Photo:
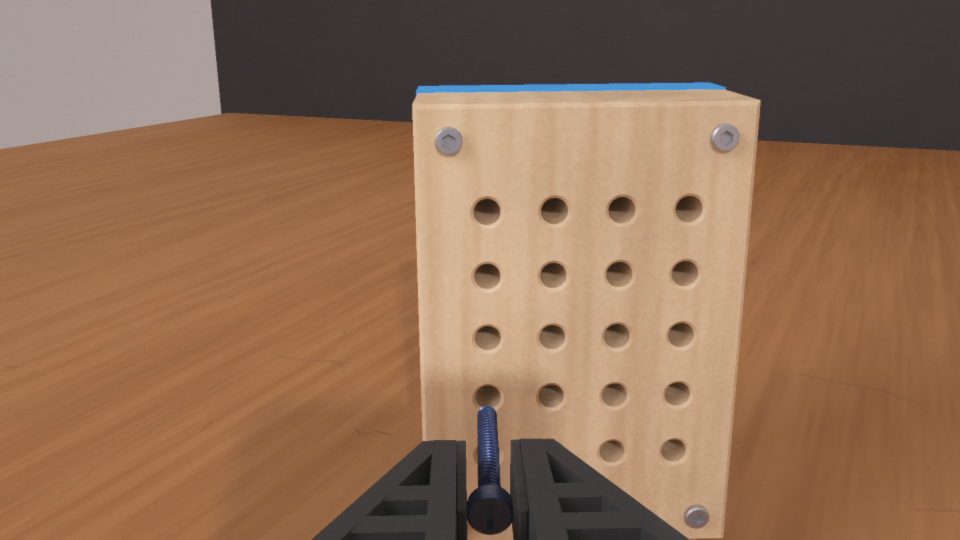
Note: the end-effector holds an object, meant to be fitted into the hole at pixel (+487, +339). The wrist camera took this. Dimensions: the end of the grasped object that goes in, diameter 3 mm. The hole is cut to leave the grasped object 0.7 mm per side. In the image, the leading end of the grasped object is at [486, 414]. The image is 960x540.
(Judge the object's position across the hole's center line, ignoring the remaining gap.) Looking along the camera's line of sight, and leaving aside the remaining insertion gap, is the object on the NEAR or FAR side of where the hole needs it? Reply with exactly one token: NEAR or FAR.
FAR
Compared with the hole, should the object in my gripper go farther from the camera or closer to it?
It should go closer to the camera.
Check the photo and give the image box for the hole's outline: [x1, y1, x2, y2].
[474, 327, 500, 351]
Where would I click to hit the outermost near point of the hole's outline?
[486, 327]
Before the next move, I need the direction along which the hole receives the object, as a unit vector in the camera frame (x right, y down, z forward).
[-0.02, -0.29, 0.96]
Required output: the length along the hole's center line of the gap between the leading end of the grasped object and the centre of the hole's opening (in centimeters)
1.60
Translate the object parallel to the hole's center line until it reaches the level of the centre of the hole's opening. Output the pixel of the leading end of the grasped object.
[484, 370]
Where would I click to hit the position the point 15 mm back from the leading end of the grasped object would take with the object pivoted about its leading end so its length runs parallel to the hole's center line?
[490, 465]
